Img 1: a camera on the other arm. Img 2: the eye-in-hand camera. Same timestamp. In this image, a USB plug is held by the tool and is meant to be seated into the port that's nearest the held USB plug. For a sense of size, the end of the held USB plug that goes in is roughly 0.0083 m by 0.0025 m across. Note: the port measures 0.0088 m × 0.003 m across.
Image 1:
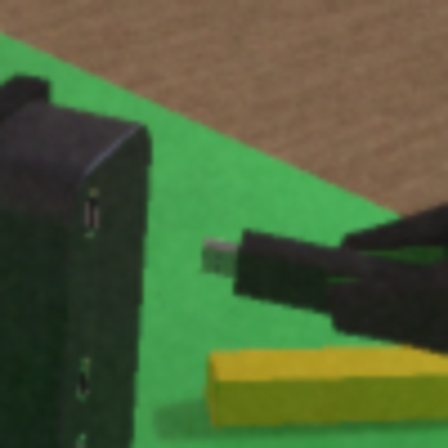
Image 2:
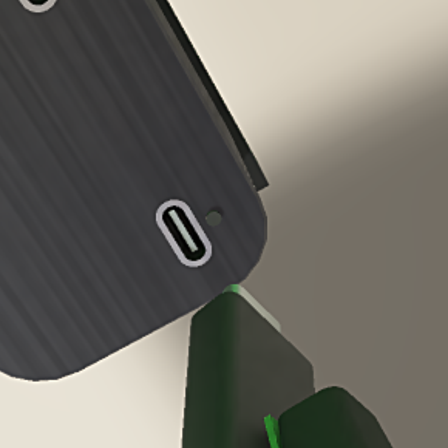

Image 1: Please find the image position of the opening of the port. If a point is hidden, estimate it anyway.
[91, 213]

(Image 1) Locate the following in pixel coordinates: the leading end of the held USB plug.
[202, 254]

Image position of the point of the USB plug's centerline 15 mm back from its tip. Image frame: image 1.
[278, 270]

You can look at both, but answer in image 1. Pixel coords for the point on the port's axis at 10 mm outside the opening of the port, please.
[137, 224]

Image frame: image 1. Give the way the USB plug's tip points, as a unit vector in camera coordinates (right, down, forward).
[-0.98, -0.20, 0.10]

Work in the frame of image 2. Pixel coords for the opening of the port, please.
[184, 233]

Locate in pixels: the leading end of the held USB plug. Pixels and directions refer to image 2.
[251, 310]

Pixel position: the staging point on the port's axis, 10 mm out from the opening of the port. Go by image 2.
[195, 268]

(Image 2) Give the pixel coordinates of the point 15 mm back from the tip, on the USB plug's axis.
[252, 386]

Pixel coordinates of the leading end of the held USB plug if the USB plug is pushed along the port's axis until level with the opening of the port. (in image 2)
[215, 213]

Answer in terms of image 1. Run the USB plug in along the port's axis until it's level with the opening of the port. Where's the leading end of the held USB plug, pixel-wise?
[81, 224]

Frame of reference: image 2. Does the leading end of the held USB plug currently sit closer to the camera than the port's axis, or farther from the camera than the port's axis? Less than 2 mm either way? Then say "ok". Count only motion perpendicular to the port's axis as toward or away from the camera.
ok

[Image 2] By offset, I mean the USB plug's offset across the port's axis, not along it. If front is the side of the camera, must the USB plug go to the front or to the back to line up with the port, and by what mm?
To the back, 1.2 mm.

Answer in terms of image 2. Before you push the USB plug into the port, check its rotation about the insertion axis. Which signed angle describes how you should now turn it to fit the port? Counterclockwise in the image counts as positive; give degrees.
-15.1°

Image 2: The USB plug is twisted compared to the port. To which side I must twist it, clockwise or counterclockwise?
Clockwise

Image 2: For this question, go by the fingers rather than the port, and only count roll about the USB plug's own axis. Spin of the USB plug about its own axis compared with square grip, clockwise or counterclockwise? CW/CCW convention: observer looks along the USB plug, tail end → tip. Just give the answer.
Counterclockwise

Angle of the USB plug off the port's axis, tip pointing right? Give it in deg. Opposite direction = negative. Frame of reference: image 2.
10.1

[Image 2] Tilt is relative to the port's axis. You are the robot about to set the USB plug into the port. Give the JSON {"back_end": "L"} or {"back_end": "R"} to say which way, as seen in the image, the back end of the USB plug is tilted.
{"back_end": "L"}

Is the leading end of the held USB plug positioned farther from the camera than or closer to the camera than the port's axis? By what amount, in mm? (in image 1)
4.0 mm closer

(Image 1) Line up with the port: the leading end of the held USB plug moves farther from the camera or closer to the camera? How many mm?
4.0 mm farther
